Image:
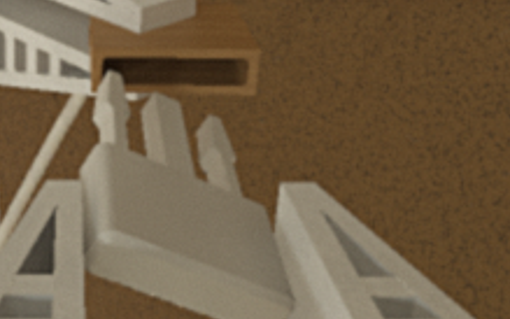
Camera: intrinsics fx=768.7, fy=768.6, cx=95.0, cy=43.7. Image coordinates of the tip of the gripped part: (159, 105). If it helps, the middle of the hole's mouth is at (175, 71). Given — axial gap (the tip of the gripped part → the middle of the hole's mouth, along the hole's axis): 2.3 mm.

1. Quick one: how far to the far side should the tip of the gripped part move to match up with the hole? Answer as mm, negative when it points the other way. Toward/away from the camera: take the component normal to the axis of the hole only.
-4.4
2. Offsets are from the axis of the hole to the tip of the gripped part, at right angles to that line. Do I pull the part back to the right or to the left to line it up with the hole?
right
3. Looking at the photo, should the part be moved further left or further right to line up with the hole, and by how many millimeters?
Further right, 4.0 mm
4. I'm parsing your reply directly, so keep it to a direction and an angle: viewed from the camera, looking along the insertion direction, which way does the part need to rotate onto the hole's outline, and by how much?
counterclockwise 26°
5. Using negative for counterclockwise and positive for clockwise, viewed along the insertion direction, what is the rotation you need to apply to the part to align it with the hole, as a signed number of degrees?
-26°
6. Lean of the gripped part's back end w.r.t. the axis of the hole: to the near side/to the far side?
Far side
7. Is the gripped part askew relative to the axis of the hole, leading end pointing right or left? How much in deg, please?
Right, 2°
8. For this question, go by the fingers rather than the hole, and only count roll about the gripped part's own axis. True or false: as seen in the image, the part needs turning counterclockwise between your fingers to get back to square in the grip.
True
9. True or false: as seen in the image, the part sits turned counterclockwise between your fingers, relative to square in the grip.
False
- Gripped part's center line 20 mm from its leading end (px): (172, 180)
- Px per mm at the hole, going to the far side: 5.2
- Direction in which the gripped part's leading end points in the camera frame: [-0.02, -0.49, 0.87]
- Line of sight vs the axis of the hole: 26°
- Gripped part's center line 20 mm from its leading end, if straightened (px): (173, 167)
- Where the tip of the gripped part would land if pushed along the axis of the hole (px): (158, 99)
